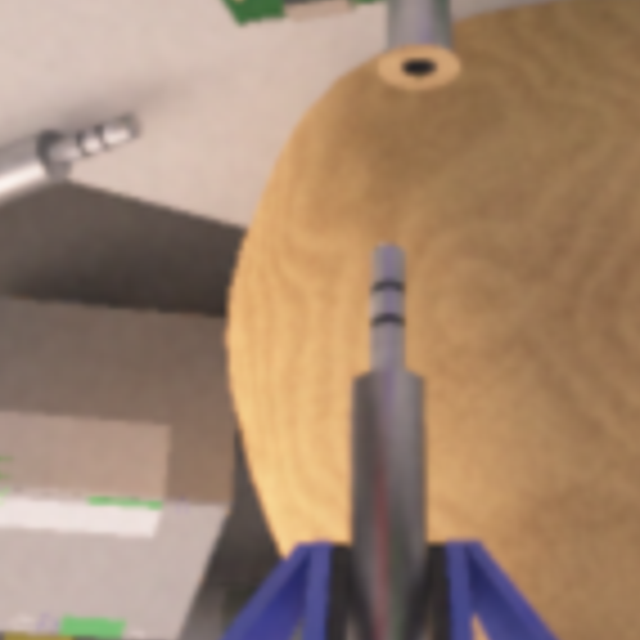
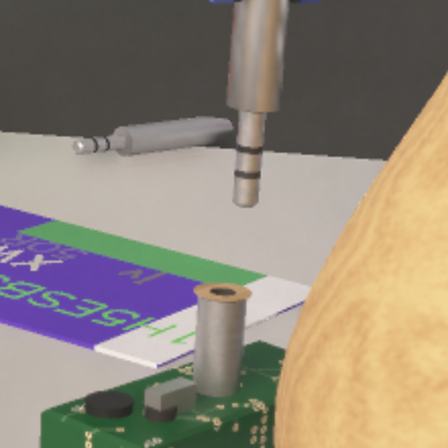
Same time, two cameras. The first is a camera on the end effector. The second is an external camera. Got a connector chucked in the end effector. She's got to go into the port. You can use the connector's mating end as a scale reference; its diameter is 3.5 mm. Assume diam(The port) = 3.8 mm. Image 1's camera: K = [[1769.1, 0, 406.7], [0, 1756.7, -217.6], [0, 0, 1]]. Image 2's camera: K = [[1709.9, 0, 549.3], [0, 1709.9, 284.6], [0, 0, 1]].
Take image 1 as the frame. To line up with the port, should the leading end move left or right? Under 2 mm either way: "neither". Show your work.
Leading end at (388, 248), port at (418, 66)
Gap along the axis ≈ 15.8 mm
Pushed straight in, it lands at (389, 112)
Its miss has a component of 29.5 px left
Scale that way ≈ 9.59 px/mm
Offset = 29.5 / 9.59 = 3.1 mm
=> right
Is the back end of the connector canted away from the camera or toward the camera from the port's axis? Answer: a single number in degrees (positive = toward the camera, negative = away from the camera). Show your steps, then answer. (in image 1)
Leading end at (388, 248)
30 mm back along its center line: (388, 557)
If it were straight, that would be at (386, 557)
The difference has a component of 0.7 px away from the camera
At about 3.87 px/mm, that's 0.7 / 3.87 = 0.2 mm
Its back end leans asin(0.2 / 30) = 0° that way
=> 0
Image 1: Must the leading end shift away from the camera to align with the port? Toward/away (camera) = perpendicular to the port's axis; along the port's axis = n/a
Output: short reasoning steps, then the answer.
Image 1: leading end at (388, 248), port at (418, 66)
Image 2: leading end at (245, 205), port at (223, 291)
Let g be the gap along the axis, d the offset away from image 1's camera, and s the offset to the right in image 1
s ≈ -3.1 mm
In image 1 it looks 18.1 mm out along the axis: 0.84 g + 0.55 d + 0.01 s = 18.1
In image 2 it looks 12.1 mm out along the axis: 0.95 g - 0.27 d + 0.17 s = 12.1
Solving: g = 15.8 mm, d = 8.8 mm
=> no
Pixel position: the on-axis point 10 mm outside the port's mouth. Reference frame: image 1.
(419, 152)
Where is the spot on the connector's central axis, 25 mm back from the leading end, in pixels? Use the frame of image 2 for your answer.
(259, 25)
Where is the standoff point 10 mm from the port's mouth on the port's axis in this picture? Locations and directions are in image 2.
(227, 226)
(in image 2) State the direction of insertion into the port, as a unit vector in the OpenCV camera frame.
[-0.12, 0.95, 0.29]
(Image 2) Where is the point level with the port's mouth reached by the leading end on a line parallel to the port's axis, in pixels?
(237, 313)
